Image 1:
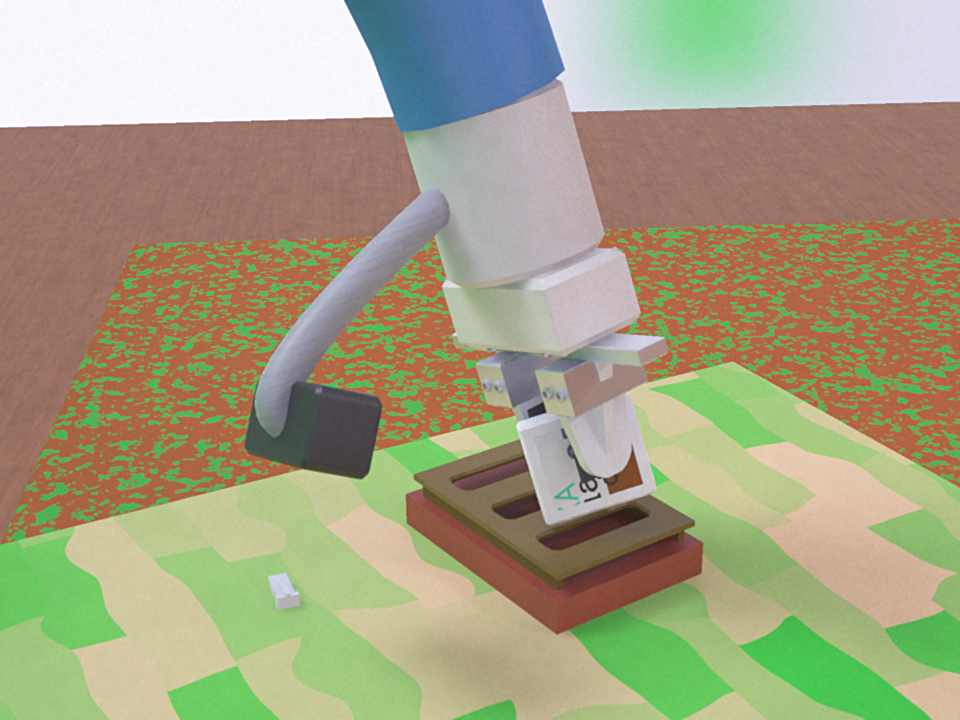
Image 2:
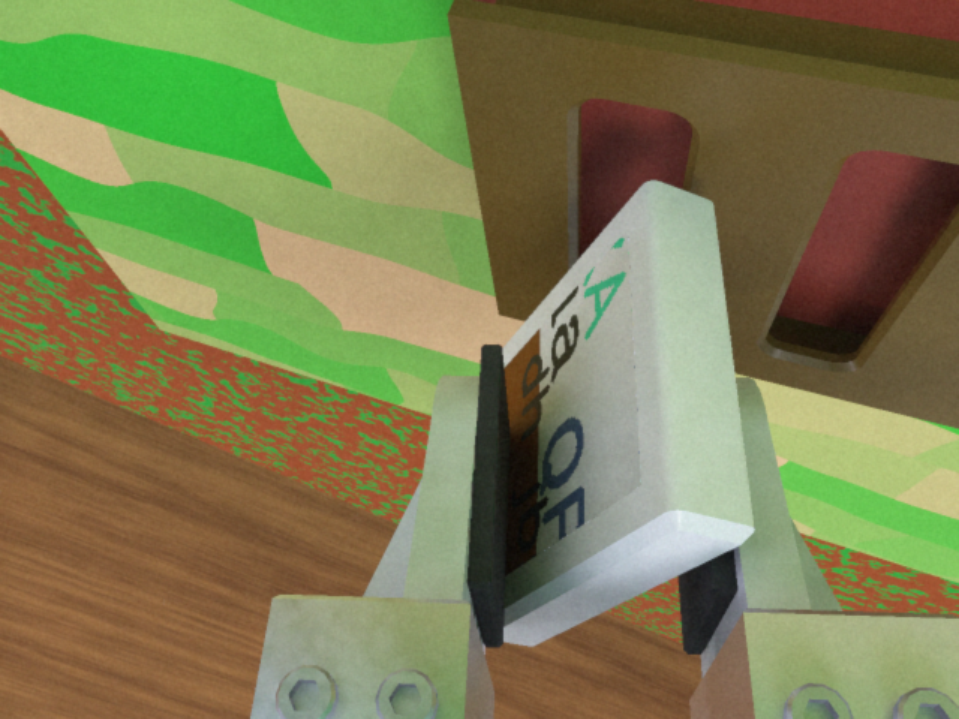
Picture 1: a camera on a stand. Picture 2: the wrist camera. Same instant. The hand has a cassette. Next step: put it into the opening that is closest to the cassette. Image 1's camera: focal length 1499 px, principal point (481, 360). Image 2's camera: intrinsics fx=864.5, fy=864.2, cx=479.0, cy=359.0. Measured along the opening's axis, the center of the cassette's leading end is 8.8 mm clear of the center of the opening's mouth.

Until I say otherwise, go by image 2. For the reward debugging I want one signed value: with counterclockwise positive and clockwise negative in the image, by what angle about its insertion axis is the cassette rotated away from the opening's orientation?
-28°

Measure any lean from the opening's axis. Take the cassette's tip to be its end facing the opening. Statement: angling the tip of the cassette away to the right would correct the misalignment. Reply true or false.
true

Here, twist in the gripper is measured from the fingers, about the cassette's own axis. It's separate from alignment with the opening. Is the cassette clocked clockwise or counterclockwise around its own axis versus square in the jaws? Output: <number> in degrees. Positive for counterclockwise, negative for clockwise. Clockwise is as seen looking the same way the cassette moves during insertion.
-28

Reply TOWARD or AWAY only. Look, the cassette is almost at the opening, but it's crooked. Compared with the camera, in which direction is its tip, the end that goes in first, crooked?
AWAY

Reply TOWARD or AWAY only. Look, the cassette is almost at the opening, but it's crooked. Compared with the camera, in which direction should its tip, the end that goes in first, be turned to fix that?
TOWARD

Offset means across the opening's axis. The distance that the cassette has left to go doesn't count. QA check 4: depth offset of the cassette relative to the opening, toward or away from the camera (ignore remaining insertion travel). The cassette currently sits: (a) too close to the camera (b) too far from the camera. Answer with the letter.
b

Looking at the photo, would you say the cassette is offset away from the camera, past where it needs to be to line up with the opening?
Yes

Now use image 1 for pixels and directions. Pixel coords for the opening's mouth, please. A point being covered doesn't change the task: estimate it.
(594, 525)

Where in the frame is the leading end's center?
(601, 506)

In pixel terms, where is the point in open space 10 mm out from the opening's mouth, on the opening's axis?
(594, 501)

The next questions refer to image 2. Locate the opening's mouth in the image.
(622, 233)

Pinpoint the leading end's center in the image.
(585, 289)

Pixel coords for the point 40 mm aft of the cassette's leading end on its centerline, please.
(591, 597)

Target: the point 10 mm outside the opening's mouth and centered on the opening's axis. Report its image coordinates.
(602, 298)

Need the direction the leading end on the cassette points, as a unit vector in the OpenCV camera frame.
[0.05, -0.84, 0.54]

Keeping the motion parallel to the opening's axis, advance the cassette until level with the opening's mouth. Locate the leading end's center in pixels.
(603, 233)

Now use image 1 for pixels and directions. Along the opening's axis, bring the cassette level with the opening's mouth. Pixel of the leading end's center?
(600, 527)

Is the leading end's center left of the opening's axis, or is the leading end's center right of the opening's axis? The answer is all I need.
Right
